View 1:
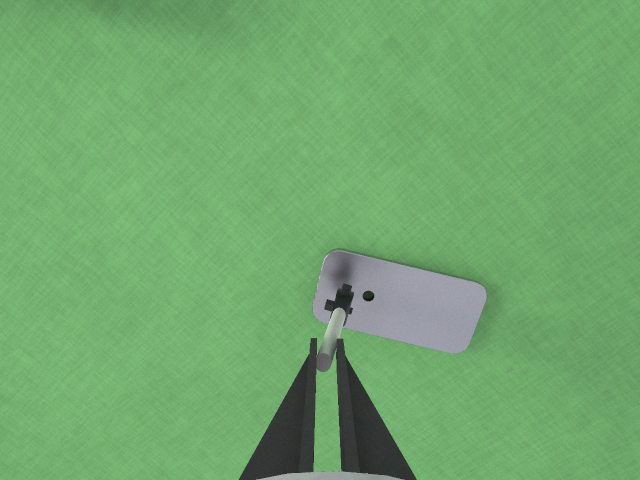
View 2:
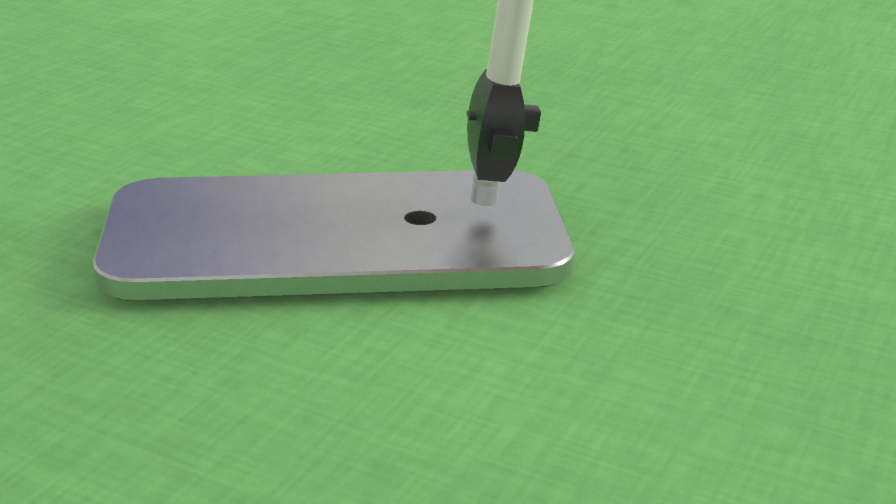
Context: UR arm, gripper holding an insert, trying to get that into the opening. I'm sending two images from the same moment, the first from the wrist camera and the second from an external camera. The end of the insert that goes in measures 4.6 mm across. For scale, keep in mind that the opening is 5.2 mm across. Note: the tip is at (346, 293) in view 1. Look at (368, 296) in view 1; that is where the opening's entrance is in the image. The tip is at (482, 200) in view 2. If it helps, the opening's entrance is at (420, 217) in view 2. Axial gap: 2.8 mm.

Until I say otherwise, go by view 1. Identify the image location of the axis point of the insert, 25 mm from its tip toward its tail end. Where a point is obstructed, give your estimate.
(337, 319)
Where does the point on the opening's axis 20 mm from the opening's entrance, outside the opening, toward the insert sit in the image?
(370, 316)
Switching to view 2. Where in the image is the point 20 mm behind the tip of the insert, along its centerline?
(501, 87)
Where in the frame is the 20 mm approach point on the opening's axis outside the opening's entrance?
(421, 106)
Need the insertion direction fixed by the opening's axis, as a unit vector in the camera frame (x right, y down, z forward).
[-0.02, 0.88, 0.47]
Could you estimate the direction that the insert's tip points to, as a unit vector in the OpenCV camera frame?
[-0.14, 0.90, 0.42]
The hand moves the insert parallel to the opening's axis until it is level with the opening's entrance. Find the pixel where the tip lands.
(482, 215)
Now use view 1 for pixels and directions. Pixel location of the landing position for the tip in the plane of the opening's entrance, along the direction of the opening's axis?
(346, 291)
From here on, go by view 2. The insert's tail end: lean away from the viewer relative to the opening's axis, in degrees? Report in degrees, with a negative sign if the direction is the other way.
+3
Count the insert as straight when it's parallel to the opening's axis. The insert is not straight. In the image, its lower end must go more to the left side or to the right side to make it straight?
right
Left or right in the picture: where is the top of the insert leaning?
Right
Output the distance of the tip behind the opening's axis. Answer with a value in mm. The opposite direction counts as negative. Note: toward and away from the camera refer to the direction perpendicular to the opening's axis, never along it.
+1.4
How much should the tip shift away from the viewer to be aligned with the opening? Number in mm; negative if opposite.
-1.4
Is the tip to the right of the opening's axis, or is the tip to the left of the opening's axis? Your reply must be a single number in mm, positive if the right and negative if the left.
+10.5
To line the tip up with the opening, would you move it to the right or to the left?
Left
